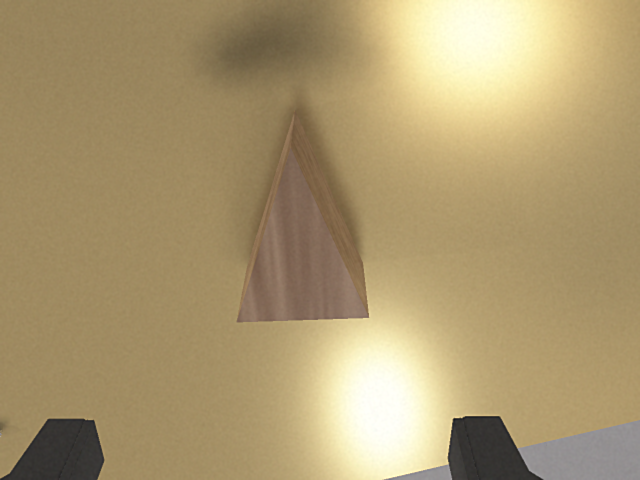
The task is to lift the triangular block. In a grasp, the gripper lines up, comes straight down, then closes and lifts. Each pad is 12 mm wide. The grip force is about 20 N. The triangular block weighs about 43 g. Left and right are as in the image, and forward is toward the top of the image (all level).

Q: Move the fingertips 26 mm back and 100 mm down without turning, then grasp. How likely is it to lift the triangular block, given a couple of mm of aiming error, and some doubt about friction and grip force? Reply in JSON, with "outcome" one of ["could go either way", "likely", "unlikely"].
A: {"outcome": "unlikely"}

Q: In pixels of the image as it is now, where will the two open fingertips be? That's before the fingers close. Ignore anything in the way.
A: (198, 277) and (393, 276)

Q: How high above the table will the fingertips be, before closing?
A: 42 mm
